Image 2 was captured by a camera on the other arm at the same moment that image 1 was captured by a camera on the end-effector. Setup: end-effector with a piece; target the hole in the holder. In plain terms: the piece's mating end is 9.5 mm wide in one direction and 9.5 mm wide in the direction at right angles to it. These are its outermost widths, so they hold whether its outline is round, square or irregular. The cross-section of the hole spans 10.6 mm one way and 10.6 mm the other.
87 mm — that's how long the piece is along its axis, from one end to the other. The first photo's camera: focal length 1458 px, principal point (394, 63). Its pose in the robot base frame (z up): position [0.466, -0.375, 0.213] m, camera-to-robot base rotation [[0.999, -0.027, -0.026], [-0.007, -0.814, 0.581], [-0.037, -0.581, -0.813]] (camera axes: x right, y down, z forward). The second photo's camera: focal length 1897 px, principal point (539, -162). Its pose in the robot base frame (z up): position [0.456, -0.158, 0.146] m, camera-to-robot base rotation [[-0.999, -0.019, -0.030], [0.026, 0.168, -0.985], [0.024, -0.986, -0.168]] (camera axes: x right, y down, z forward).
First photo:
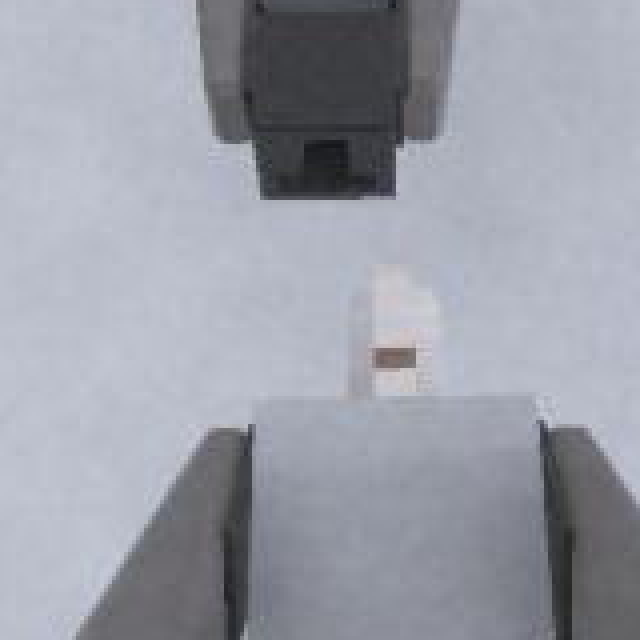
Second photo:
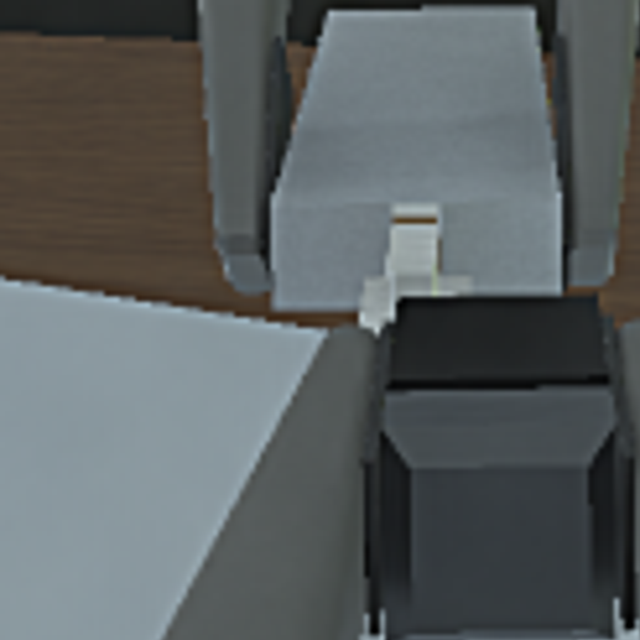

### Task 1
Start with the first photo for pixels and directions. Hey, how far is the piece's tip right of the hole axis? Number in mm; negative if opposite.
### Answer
+7.1

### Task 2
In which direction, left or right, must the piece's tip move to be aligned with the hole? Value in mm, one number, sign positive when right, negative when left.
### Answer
-7.1

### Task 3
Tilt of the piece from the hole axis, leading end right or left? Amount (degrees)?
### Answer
Left, 1°
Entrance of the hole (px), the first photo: (326, 166)
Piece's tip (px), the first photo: (393, 283)
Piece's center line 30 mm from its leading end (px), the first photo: (399, 587)
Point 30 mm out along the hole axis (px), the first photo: (320, 440)
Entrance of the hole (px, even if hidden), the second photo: (498, 386)
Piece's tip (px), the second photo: (412, 317)
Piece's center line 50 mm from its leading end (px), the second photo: (426, 133)
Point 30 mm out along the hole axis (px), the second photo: (496, 245)
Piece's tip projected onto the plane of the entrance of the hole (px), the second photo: (405, 388)
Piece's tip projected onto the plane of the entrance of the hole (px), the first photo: (392, 166)
